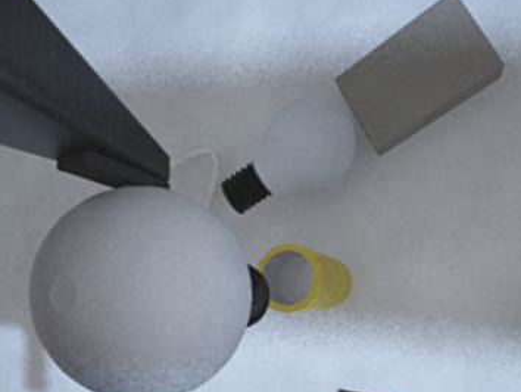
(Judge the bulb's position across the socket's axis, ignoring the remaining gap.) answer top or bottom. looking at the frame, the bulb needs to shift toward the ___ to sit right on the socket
top
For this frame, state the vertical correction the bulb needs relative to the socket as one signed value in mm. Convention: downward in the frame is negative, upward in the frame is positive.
+5.9 mm
